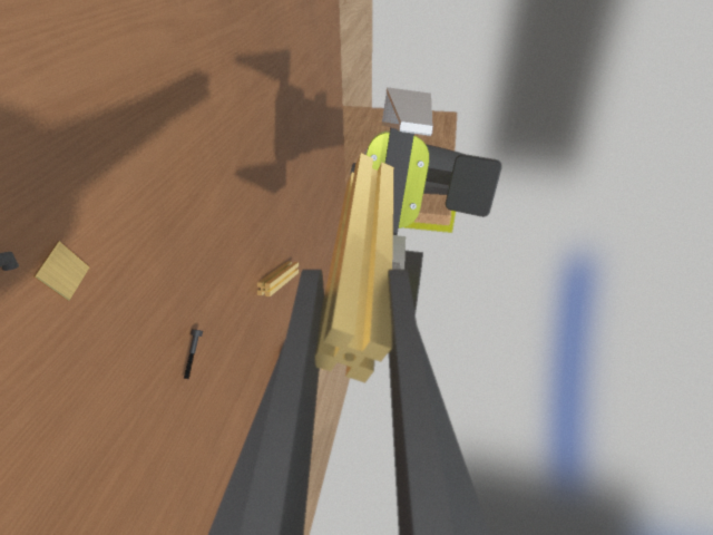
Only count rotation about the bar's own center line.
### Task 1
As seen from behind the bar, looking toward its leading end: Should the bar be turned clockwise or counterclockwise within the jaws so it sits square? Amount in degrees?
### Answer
24° counterclockwise
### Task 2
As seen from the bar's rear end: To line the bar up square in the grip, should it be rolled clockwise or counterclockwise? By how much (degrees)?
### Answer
24° counterclockwise
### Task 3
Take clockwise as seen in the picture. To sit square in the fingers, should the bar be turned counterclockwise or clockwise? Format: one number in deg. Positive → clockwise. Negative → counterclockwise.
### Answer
-24
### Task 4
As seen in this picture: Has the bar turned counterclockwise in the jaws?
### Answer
no
